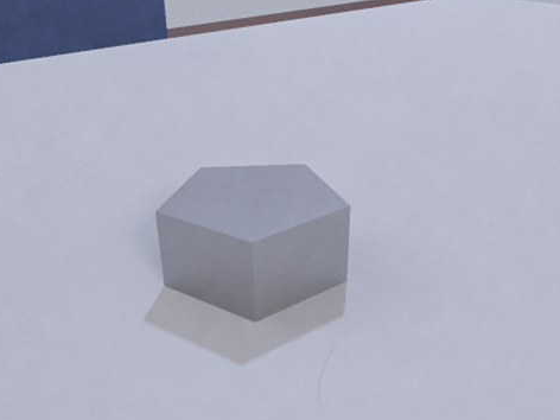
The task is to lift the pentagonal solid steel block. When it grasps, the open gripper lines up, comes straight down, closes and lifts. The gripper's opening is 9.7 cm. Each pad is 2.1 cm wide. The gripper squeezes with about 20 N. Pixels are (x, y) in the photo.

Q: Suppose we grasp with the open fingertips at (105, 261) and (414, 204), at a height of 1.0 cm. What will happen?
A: It's held firmly, and lifts cleanly.
